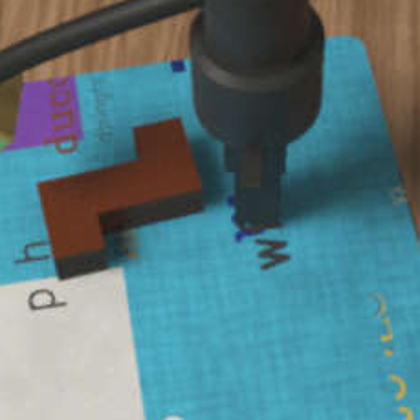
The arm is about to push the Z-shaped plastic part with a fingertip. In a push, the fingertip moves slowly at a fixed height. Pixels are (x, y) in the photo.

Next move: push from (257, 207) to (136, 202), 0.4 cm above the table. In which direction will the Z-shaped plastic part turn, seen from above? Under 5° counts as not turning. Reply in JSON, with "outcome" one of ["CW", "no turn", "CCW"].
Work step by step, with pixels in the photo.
In the photo, it goes mostly left.
The center of mass is at (120, 197). Projected to the push's height, it's at (122, 205).
The push's line passes through the center of mass.
Pushing left, through the center of mass, slides it with almost no turn.
Answer: {"outcome": "no turn"}
